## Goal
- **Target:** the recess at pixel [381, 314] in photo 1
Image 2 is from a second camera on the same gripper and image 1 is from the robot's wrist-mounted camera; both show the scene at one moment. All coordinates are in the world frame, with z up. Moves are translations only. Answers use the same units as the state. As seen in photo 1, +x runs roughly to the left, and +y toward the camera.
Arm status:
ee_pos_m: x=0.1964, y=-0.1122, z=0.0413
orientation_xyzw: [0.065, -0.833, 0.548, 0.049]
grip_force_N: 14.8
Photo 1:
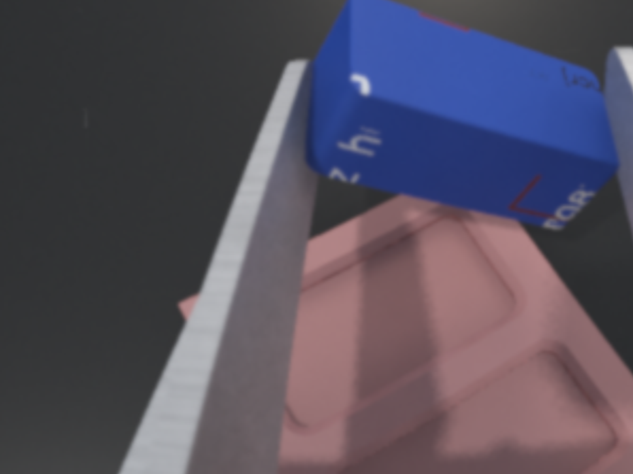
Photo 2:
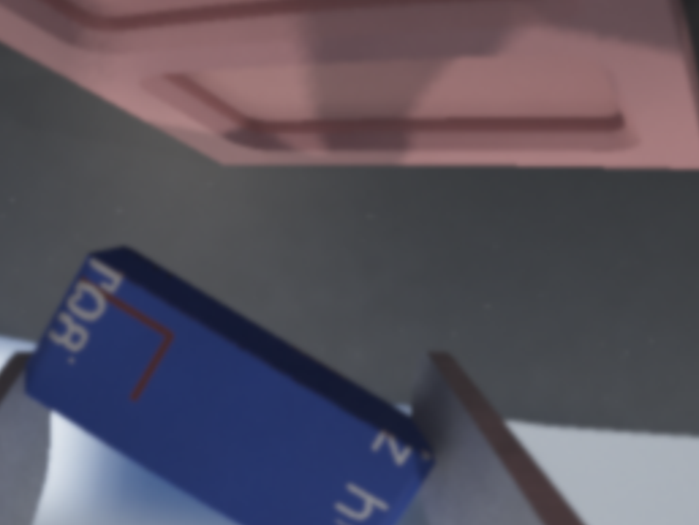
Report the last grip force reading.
14.8 N

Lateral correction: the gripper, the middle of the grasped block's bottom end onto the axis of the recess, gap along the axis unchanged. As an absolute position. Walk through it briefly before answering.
Now at x=0.1964, y=-0.1122, z=0.0413
Move by x=0.0082, y=0.0242, z=0.0000
x: 0.1964 + 0.0082 = 0.2046
y: -0.1122 + 0.0242 = -0.0880
z: 0.0413 + 0.0000 = 0.0413
Answer: x=0.2046, y=-0.0880, z=0.0413
